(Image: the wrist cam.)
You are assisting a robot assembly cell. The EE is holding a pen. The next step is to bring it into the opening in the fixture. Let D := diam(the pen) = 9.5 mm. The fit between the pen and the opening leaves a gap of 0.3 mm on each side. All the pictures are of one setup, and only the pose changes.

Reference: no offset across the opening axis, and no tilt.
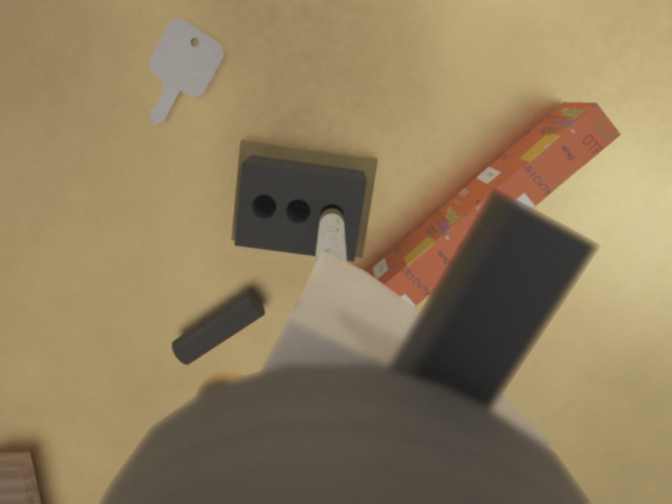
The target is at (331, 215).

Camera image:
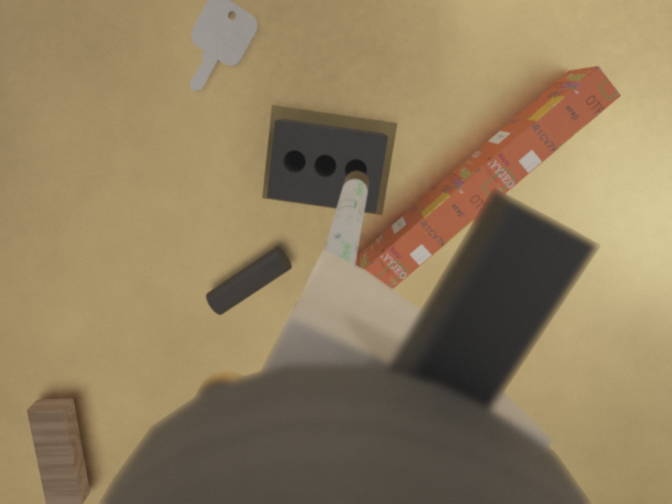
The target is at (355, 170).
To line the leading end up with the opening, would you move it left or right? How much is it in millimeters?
Right, 0.1 mm
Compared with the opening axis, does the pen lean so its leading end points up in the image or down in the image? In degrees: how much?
Up, 11°
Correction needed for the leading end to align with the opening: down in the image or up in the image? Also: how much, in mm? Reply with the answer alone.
Up, 0.1 mm

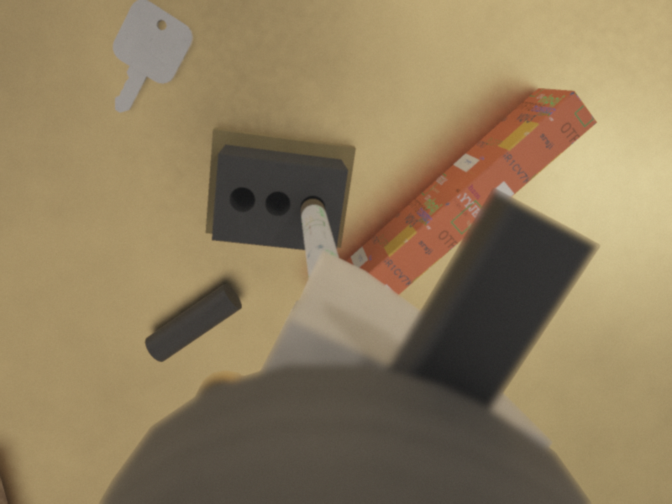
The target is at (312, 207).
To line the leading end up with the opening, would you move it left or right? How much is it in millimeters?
Right, 0.2 mm
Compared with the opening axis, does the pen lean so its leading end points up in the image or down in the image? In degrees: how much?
0°
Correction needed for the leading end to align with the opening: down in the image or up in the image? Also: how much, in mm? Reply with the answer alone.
Up, 0.2 mm

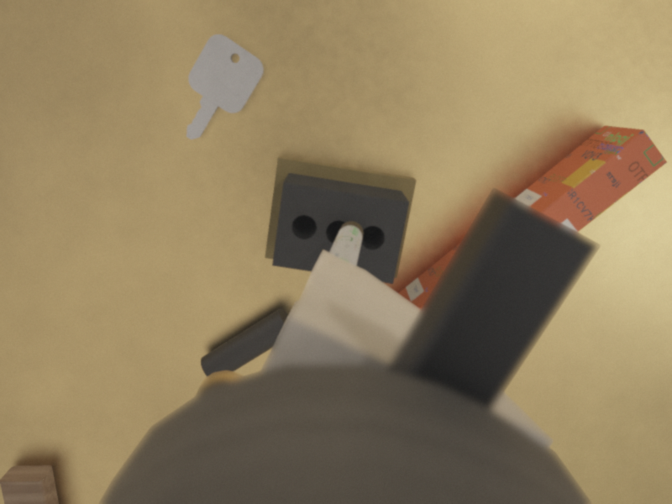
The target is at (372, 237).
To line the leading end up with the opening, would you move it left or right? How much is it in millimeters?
Right, 8.7 mm
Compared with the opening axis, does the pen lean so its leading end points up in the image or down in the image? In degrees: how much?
Down, 3°
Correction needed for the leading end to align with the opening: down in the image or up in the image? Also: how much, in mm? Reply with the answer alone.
Down, 2.9 mm

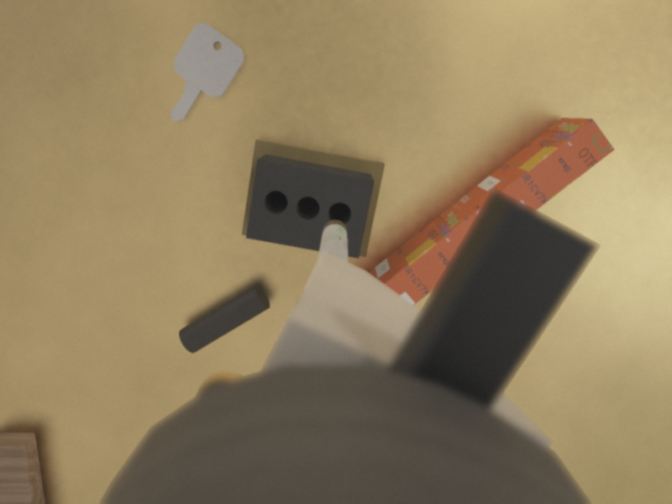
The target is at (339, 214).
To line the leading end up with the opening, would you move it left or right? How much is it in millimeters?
Right, 1.9 mm
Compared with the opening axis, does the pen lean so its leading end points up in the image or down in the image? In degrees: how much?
Down, 2°
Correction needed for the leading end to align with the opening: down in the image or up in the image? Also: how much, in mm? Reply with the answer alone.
Up, 3.3 mm

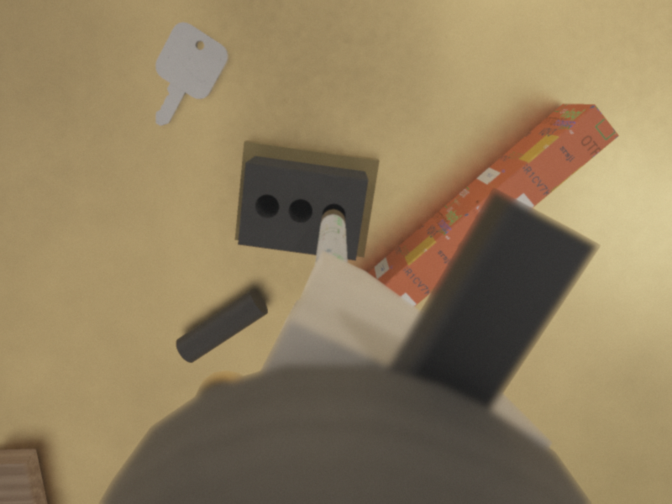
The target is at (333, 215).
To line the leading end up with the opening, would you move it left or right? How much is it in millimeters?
Right, 0.2 mm
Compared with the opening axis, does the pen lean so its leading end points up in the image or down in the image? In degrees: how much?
0°
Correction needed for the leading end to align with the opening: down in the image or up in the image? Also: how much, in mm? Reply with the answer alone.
Down, 0.1 mm

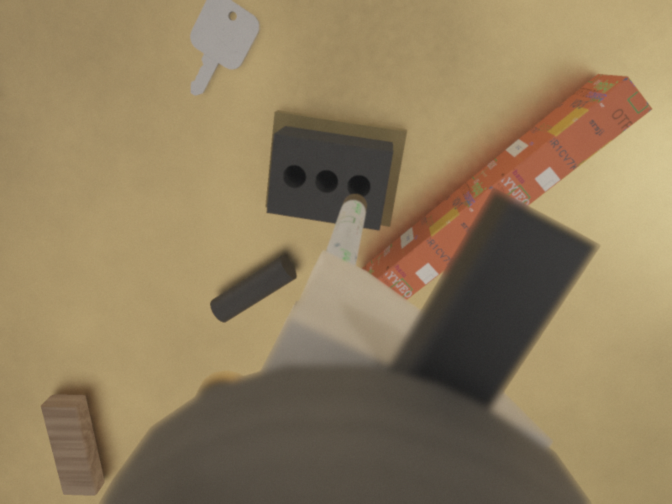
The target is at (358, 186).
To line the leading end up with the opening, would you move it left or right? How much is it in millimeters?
Right, 0.4 mm
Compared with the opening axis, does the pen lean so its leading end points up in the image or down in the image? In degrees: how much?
0°
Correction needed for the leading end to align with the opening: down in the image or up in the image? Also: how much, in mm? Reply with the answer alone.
Up, 2.7 mm

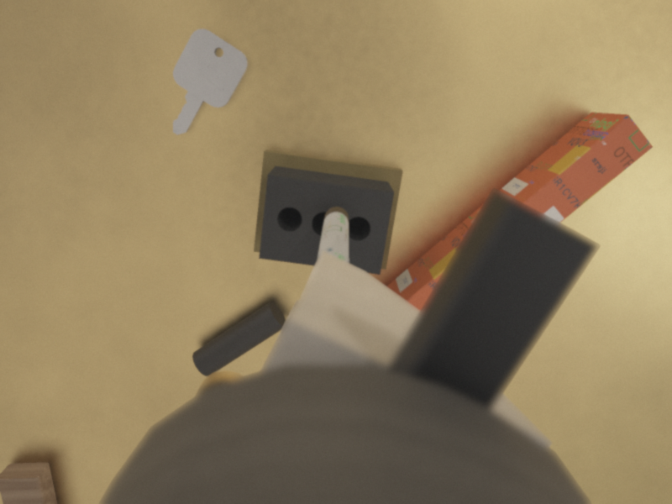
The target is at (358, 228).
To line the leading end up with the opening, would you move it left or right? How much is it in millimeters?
Right, 8.9 mm
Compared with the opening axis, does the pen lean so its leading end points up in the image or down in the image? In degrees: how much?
0°
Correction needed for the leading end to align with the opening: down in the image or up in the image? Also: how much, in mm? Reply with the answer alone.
Down, 5.2 mm
